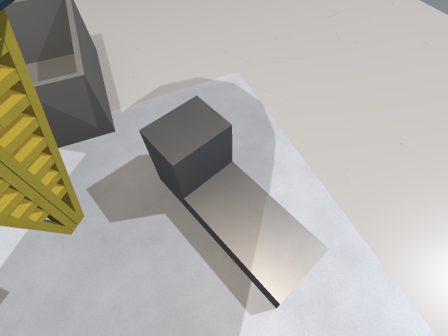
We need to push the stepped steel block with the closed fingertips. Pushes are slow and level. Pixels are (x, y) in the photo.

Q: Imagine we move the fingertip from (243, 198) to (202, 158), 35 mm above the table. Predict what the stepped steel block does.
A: It slides along with almost no turn.
